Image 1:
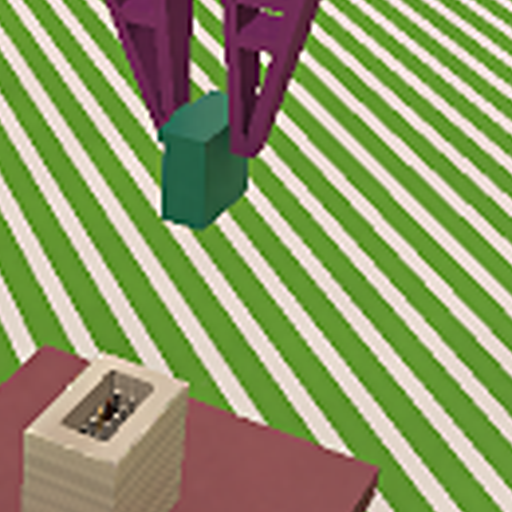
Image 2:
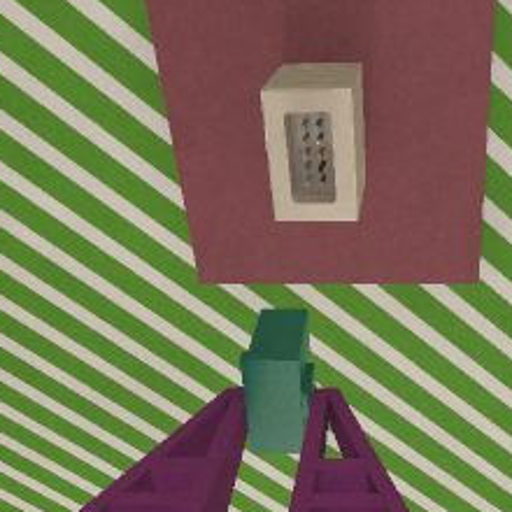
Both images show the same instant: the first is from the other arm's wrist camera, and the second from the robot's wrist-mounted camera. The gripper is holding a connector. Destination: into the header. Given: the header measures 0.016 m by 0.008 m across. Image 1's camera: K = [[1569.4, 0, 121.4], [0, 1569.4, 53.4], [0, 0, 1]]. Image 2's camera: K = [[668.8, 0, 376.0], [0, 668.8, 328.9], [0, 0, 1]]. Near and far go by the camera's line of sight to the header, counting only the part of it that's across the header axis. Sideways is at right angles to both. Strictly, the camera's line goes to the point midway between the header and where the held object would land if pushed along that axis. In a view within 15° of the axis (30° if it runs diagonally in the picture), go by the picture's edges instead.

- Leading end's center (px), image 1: (204, 205)
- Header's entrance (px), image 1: (108, 404)
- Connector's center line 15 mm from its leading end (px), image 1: (208, 117)
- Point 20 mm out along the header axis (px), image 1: (115, 290)
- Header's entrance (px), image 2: (310, 159)
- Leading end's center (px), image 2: (287, 349)
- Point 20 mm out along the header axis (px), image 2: (292, 202)
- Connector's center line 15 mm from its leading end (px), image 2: (274, 407)
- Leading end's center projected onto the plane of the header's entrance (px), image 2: (307, 280)
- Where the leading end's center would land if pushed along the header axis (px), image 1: (194, 333)

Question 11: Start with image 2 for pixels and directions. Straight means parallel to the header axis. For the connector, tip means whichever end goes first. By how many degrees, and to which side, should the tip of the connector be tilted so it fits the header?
2° to the right

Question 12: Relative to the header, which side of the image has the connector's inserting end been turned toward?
Left

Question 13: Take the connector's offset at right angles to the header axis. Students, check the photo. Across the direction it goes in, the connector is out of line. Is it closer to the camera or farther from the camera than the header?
Farther

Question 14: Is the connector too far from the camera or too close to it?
Too far from the camera, by 23 mm.

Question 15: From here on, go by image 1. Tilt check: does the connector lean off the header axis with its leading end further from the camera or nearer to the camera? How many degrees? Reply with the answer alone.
Nearer, 1 degree
